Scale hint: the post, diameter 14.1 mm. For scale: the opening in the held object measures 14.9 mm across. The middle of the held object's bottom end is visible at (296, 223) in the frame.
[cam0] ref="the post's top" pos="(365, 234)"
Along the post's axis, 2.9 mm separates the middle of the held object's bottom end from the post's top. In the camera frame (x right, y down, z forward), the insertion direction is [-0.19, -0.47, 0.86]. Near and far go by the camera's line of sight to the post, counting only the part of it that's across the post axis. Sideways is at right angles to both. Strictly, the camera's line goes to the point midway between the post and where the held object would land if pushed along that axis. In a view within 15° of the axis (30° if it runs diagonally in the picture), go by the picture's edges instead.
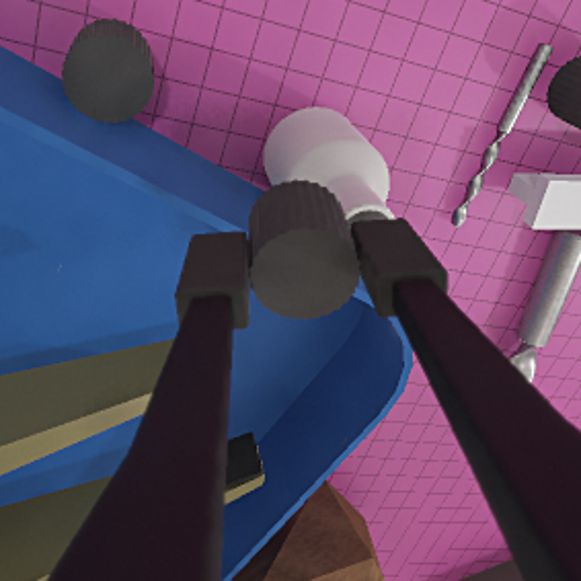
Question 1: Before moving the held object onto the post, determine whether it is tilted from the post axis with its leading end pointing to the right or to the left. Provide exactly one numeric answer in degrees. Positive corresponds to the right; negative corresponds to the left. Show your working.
Leading end at (296, 223)
10 mm back along its center line: (301, 251)
If it were straight, that would be at (309, 250)
The difference has a component of 7.7 px to the left
At about 5.53 px/mm, that's 7.7 / 5.53 = 1.4 mm
Its rear end leans asin(1.4 / 10) = 8° that way, so its leading end points to the right
Final answer: 8
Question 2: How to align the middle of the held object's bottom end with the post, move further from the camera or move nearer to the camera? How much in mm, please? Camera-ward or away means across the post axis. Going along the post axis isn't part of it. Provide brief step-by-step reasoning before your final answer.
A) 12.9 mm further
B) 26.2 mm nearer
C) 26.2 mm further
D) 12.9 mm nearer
Leading end at (296, 223), post at (365, 234)
Gap along the axis ≈ 2.9 mm
Pushed straight on, it lands at (292, 216)
Its miss has a component of 51.9 px nearer to the camera
Scale that way ≈ 4.01 px/mm
Offset = 51.9 / 4.01 = 12.9 mm
Final answer: A
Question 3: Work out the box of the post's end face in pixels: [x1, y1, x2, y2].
[333, 204, 397, 262]
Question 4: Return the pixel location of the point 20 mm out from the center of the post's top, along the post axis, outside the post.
(403, 290)
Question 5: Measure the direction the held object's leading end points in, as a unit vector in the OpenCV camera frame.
[-0.03, -0.48, 0.88]
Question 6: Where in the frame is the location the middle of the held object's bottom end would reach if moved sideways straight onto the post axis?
(370, 241)
